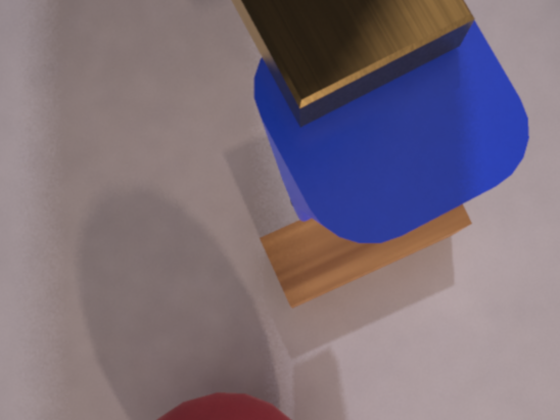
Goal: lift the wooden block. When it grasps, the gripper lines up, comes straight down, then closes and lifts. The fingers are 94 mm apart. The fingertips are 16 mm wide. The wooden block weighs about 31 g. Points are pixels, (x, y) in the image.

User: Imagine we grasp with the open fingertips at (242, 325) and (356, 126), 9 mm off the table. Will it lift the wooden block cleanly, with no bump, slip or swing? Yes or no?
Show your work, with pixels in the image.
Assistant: Way in: clear.
The fingers overlap it by 17 mm from their tips.
They meet a corner or a slope.
That's too steep for friction to hold.
Answer: No
